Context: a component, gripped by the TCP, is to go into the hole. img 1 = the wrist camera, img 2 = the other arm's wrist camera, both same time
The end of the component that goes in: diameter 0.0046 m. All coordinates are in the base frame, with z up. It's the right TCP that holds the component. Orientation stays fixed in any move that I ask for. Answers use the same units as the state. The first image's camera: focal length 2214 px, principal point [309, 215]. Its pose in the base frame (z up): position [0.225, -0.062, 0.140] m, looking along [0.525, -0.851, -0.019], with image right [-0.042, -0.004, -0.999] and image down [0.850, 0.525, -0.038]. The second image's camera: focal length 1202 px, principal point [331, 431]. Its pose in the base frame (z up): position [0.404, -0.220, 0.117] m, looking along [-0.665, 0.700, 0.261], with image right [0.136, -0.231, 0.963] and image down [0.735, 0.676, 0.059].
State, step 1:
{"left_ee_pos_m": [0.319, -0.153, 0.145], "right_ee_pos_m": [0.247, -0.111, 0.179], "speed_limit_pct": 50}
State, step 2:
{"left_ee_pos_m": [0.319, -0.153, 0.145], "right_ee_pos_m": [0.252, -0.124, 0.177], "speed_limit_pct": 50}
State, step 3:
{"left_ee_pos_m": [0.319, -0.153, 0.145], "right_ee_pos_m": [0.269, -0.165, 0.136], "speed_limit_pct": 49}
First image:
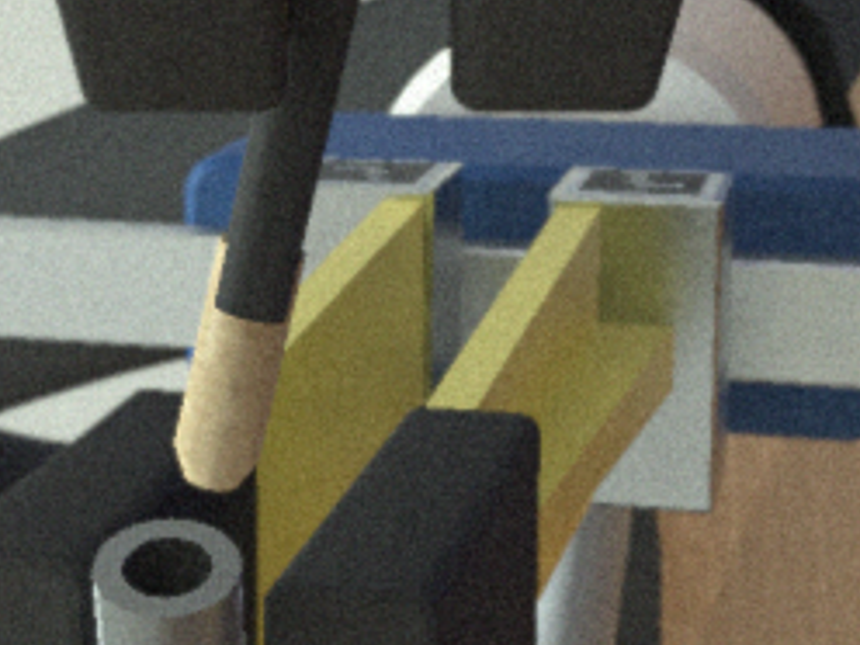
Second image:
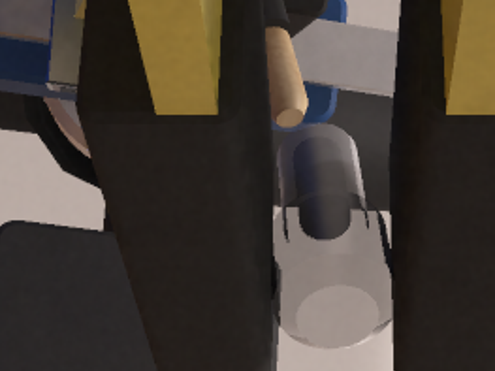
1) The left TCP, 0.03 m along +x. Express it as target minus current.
[0.030, 0.000, 0.000]

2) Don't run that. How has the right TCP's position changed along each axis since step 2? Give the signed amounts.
[0.017, -0.041, -0.041]
